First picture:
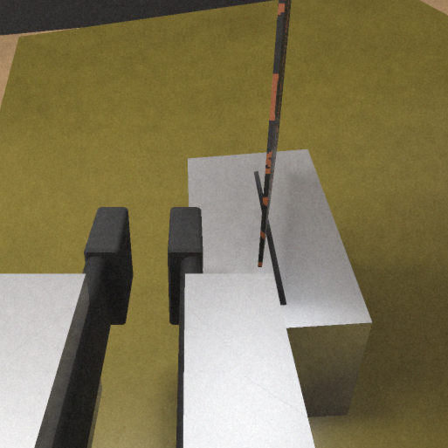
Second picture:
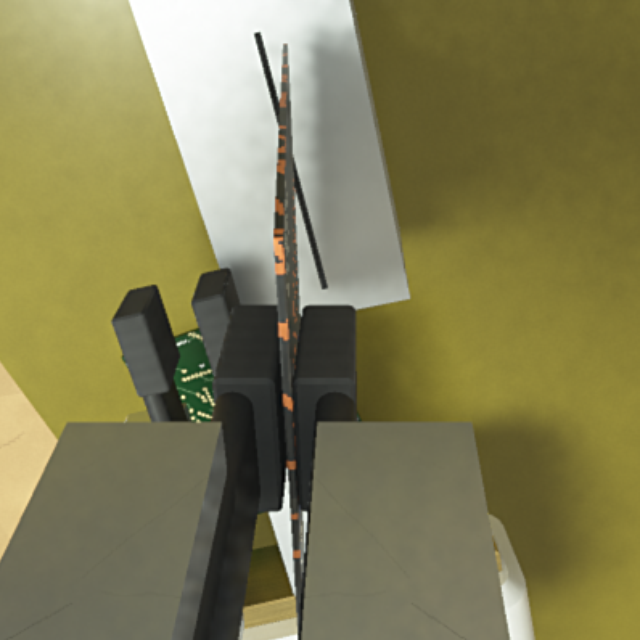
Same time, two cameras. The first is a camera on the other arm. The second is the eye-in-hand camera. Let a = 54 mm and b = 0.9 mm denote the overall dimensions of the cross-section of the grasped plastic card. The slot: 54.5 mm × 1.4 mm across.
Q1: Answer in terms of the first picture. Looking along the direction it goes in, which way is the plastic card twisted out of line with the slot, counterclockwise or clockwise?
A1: It's twisted 12° clockwise out of line.

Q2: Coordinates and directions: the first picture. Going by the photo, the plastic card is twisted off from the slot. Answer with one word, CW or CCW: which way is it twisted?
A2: CW

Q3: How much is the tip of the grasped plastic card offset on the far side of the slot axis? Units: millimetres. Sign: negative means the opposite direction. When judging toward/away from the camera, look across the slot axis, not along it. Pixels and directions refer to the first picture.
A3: -0.1

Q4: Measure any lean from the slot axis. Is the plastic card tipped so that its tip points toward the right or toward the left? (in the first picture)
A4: Its tip points toward the left.

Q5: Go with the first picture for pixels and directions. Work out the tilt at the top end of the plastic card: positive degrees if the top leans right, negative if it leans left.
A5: +2°
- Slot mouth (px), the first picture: (267, 227)
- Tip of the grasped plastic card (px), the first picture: (269, 193)
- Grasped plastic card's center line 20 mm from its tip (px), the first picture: (276, 120)
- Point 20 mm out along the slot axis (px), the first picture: (269, 163)
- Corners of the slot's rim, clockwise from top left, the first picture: (253, 173), (258, 172), (286, 301), (279, 302)
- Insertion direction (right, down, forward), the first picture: [0.08, 0.74, 0.67]
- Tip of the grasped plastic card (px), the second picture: (292, 192)
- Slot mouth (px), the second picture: (293, 171)
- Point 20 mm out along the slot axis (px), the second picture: (289, 209)
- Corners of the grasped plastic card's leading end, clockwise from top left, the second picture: (283, 51), (288, 51), (300, 310), (295, 310)
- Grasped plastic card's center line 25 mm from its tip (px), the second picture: (292, 244)
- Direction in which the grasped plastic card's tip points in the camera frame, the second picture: [-0.07, -0.54, 0.84]
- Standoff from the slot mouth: 11.3 mm
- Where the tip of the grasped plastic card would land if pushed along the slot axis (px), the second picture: (294, 171)
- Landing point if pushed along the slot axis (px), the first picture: (268, 228)

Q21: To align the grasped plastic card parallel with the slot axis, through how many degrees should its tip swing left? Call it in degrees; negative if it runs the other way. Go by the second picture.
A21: -2
